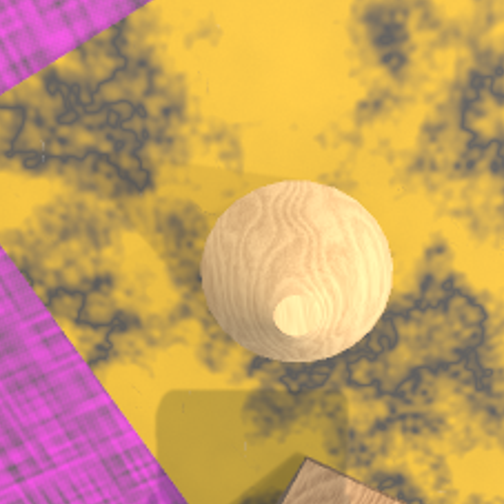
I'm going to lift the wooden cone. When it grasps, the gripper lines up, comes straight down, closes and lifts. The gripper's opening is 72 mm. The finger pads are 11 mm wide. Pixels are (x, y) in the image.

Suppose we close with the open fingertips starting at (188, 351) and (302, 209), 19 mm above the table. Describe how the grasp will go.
It slips out of the fingers as they lift.
